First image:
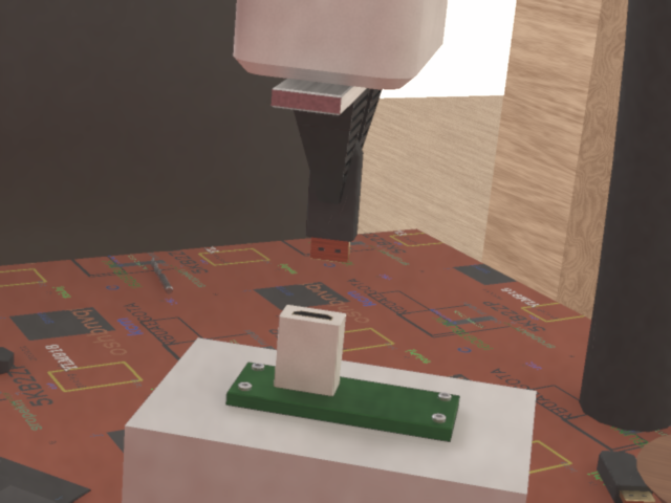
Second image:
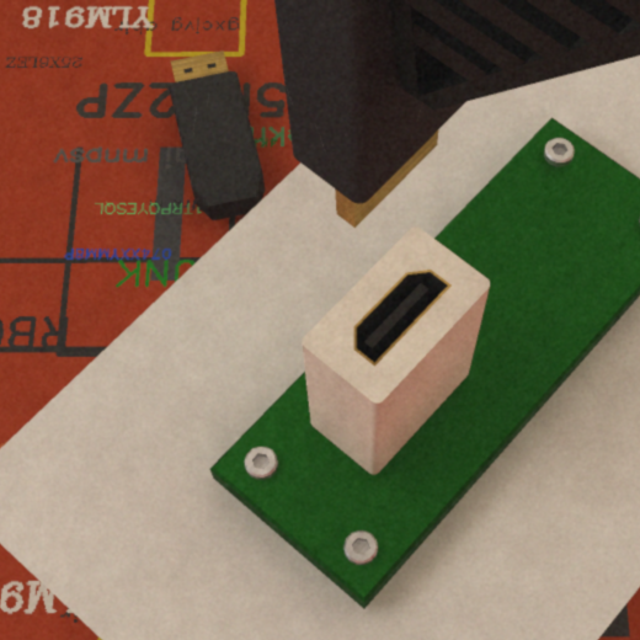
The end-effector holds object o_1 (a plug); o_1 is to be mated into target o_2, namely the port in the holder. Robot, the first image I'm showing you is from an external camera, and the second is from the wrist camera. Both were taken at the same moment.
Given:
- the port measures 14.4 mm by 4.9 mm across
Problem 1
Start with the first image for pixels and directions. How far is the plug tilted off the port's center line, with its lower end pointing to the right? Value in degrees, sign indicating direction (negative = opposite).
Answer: 1
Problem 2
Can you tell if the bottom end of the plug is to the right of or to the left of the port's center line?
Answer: right
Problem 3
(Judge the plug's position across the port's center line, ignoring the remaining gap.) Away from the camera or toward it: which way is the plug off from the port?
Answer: away
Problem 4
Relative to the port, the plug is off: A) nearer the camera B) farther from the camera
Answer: B
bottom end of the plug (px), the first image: [329, 259]
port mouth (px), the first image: [313, 315]
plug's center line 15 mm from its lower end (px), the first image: [332, 220]
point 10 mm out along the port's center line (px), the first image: [315, 289]
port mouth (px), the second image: [397, 312]
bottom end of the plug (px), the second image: [381, 175]
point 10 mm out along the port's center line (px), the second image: [399, 273]
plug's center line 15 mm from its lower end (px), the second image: [382, 89]
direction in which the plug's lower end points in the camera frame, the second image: [0.01, 0.33, 0.94]
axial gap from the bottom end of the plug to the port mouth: 20 mm
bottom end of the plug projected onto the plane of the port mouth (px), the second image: [377, 266]
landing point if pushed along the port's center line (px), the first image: [325, 310]
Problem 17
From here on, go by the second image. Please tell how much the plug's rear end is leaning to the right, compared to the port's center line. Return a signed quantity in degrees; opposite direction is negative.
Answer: -1
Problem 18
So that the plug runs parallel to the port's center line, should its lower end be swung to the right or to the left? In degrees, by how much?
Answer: 1 degree left
